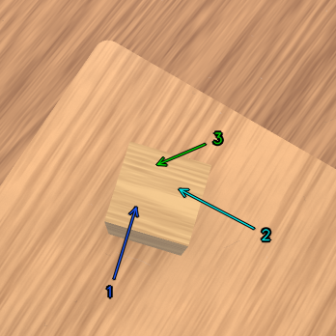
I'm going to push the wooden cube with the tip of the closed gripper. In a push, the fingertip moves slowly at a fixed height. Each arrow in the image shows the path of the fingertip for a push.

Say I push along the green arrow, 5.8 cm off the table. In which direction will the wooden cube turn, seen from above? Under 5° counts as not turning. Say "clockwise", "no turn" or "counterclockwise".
counterclockwise
